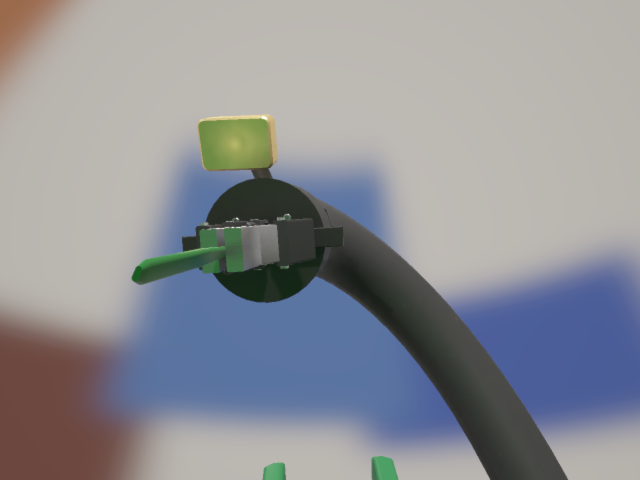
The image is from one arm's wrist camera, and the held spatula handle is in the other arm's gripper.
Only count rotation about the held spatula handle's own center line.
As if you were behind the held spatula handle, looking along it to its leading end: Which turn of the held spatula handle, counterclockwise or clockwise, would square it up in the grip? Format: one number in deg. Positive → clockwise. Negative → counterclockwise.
30.0
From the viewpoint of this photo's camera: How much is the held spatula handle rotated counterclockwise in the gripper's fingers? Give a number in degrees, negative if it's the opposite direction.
-30.0
